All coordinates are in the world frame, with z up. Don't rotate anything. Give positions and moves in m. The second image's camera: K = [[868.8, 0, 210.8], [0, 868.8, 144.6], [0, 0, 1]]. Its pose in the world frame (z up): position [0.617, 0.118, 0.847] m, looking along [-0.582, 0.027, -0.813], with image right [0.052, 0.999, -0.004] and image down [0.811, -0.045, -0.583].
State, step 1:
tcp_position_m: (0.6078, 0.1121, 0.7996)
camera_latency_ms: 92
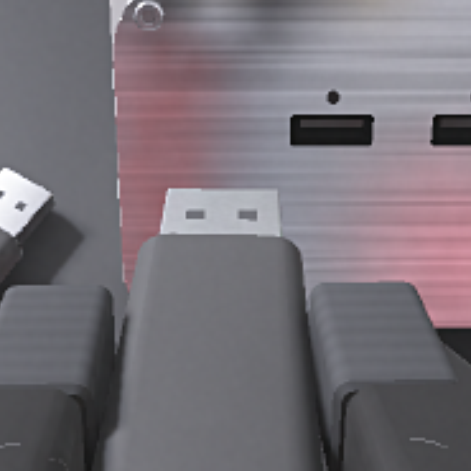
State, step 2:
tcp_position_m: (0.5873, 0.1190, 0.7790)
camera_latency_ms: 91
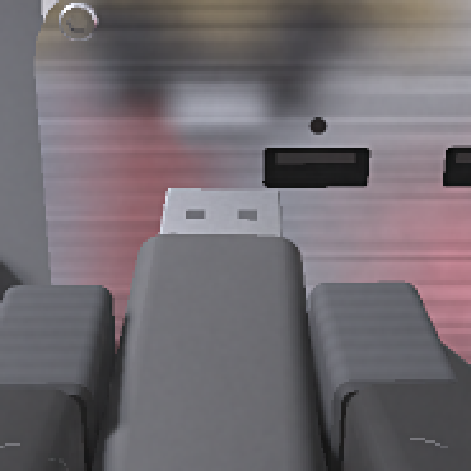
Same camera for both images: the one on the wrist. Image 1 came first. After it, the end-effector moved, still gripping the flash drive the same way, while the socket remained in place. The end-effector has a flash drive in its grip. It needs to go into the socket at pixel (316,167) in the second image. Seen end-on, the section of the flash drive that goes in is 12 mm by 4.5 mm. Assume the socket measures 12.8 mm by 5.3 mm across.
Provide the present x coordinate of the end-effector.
0.5873 m

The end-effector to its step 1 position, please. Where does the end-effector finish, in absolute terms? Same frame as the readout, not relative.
(0.6078, 0.1121, 0.7996)

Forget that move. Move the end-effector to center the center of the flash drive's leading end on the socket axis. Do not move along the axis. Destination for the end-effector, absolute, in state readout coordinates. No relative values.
(0.5881, 0.1303, 0.7787)

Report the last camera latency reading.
91 ms
